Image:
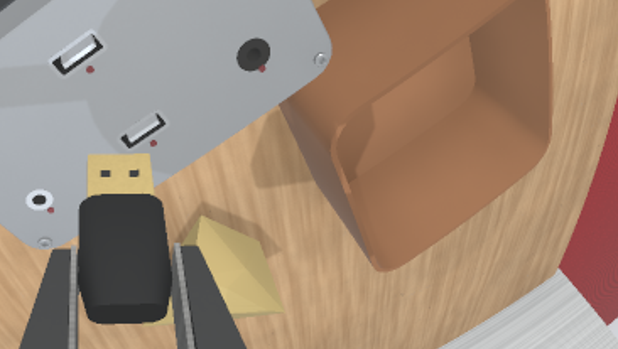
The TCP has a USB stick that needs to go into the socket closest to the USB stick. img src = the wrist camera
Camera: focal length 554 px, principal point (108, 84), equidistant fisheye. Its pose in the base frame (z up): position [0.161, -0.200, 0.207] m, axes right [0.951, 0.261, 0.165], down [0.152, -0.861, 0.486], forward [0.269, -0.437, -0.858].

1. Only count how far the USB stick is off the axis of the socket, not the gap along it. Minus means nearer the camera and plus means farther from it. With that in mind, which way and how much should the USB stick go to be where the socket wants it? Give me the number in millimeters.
-6.0 mm
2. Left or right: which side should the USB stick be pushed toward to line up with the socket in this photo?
left
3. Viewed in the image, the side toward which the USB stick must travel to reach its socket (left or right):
Left
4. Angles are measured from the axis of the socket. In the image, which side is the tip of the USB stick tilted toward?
Right
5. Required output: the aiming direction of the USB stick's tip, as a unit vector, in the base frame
[0.11, 0.12, -0.99]
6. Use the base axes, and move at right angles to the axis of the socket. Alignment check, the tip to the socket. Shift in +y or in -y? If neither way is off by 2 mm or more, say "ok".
+y
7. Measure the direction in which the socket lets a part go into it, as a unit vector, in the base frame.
[0.00, 0.00, -1.00]
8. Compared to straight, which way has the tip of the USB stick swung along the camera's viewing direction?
Toward the camera
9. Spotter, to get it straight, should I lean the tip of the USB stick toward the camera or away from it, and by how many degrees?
Away from the camera, 3°
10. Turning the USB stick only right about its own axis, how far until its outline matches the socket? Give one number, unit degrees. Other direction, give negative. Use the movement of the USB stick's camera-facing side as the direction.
-35
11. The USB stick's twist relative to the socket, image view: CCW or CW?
CW
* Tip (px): (118, 161)
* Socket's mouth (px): (77, 54)
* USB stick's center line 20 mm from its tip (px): (123, 241)
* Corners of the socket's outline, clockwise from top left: (51, 62), (91, 32), (103, 47), (63, 76)
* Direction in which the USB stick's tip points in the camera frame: [-0.02, -0.56, 0.83]
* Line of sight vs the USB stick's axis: 42°
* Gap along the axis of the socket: 37.0 mm
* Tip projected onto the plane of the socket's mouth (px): (91, 72)
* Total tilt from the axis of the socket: 9°
